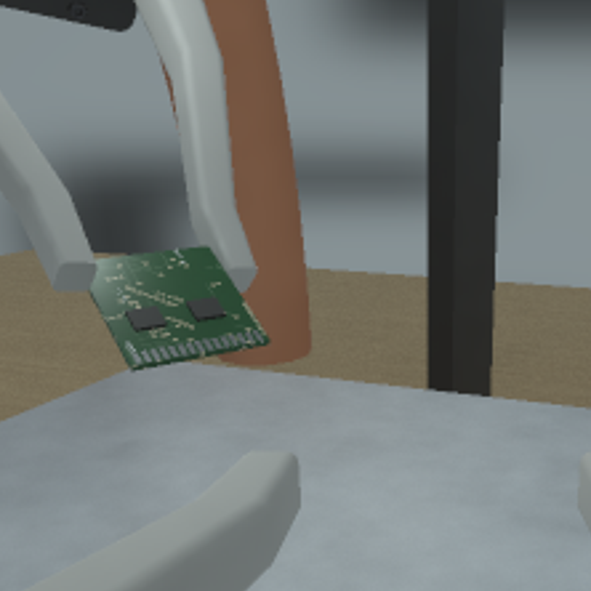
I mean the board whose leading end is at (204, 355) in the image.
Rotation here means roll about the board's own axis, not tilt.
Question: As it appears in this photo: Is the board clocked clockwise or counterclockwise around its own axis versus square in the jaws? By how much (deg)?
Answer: counterclockwise, 11 degrees
